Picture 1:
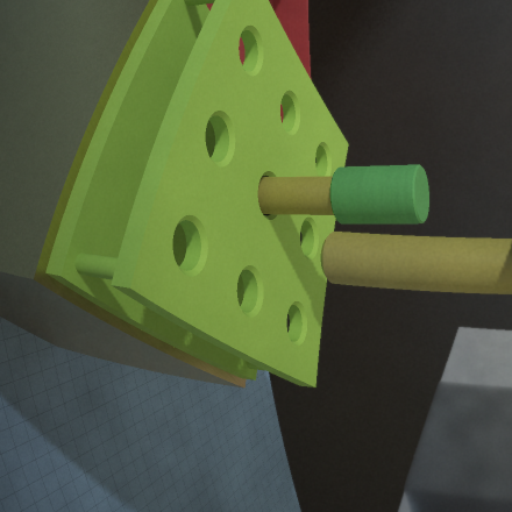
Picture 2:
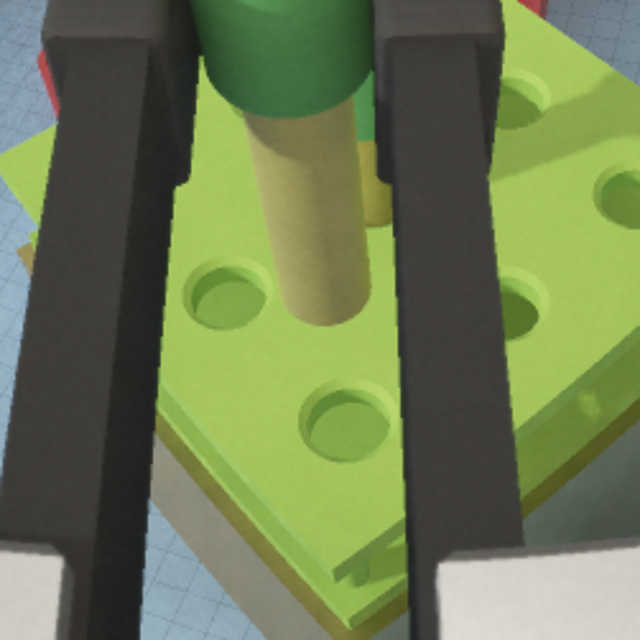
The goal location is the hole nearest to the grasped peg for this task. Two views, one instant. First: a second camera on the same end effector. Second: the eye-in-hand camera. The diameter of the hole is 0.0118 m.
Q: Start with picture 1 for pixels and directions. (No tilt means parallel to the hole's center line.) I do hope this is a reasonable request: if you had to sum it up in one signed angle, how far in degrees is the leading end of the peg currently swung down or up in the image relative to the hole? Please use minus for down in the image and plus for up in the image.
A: +3°
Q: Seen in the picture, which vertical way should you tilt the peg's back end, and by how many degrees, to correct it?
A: Up, 3°
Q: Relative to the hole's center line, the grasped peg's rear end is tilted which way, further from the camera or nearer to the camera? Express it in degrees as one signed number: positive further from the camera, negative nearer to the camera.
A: -3
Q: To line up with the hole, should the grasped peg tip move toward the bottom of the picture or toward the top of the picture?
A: Up
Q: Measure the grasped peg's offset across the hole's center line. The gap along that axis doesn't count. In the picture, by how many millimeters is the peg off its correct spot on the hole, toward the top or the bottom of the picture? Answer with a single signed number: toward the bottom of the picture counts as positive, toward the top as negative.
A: +1 mm
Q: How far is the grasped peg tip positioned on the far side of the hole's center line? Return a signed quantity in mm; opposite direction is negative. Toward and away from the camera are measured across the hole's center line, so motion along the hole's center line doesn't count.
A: 0
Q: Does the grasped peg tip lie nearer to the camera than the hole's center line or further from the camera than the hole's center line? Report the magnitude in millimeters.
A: 0 mm
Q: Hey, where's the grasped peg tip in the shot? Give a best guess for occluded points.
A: [330, 257]
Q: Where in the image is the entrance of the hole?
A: [191, 245]
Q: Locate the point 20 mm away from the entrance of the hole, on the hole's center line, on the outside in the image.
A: [261, 250]
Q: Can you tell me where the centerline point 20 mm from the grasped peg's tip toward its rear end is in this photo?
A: [420, 263]
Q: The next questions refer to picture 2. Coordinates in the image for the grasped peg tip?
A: [326, 290]
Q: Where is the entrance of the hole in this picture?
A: [347, 419]
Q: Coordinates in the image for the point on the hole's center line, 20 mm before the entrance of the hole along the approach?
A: [334, 353]
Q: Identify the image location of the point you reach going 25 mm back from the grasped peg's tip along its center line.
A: [308, 179]
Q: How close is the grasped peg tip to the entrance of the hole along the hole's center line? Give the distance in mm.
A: 37 mm
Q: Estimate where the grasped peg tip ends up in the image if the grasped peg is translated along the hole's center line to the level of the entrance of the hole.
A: [352, 424]
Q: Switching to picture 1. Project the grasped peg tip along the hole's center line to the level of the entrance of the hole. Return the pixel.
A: [190, 249]
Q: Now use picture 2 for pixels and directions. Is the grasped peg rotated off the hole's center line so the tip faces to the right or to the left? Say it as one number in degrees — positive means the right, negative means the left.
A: -1
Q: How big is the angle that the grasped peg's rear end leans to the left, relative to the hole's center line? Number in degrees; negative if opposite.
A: -1
